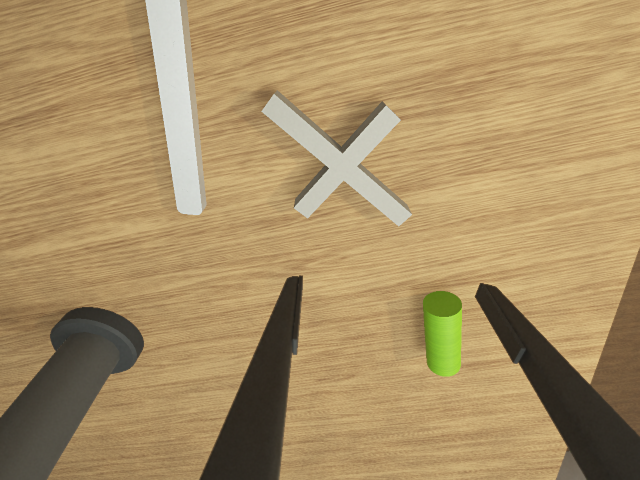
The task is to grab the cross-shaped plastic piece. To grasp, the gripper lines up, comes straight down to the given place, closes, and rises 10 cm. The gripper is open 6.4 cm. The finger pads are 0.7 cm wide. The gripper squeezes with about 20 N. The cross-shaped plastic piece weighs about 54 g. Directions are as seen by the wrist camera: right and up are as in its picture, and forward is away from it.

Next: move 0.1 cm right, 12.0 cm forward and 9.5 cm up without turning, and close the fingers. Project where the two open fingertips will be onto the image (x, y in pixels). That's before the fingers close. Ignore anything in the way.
[312, 131] and [399, 136]

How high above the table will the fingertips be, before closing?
0.8 cm

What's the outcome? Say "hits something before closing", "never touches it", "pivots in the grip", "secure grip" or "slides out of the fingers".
hits something before closing

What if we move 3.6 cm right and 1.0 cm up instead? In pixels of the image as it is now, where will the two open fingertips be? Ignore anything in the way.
[402, 255] and [575, 263]

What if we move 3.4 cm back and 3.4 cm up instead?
[296, 167] and [538, 179]

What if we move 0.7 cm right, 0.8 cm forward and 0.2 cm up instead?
[321, 274] and [484, 281]

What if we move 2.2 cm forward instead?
[305, 275] and [452, 281]

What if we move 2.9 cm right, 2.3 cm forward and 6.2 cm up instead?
[372, 132] and [517, 139]

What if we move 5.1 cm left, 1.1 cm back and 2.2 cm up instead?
[147, 218] and [339, 227]

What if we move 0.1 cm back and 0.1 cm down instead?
[302, 285] and [478, 292]

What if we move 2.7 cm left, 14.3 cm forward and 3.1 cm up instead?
[278, 221] and [357, 224]
